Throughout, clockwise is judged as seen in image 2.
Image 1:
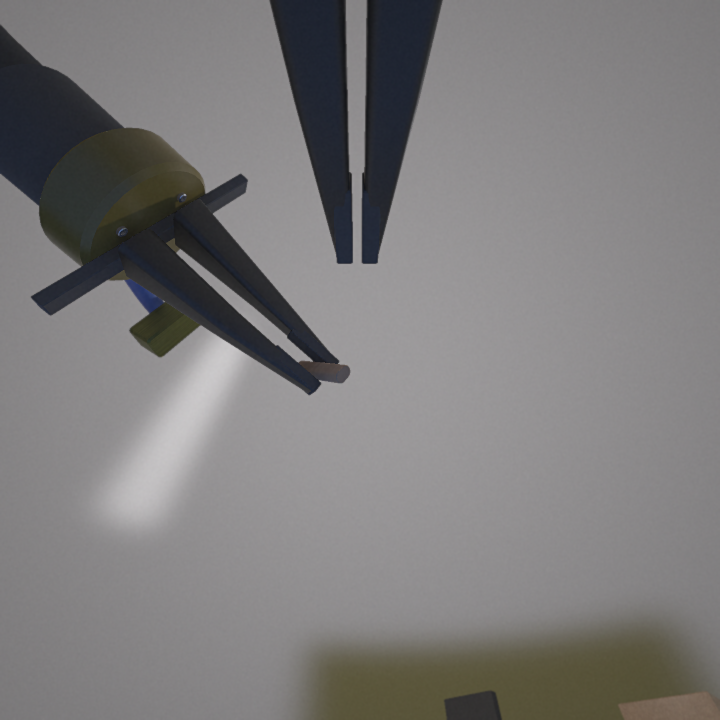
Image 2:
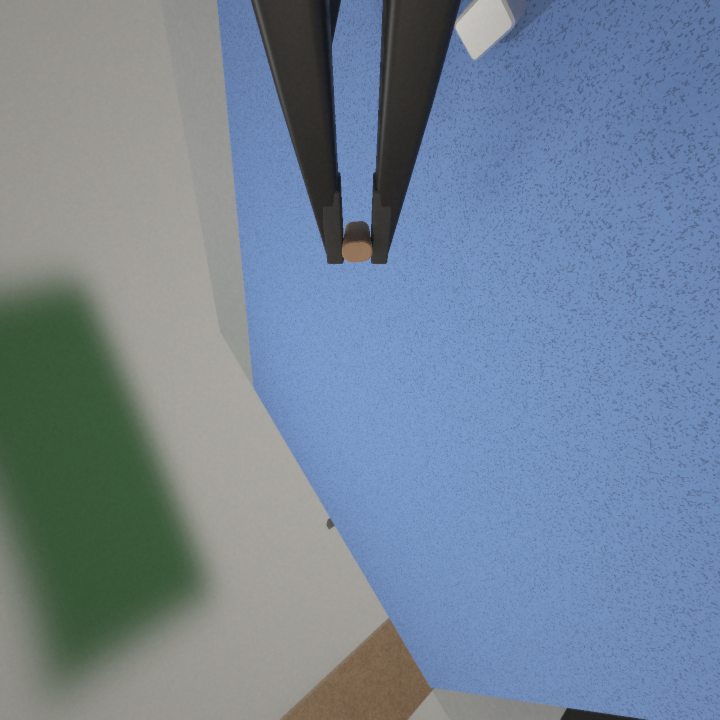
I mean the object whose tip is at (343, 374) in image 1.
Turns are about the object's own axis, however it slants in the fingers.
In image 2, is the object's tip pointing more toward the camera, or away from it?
Away
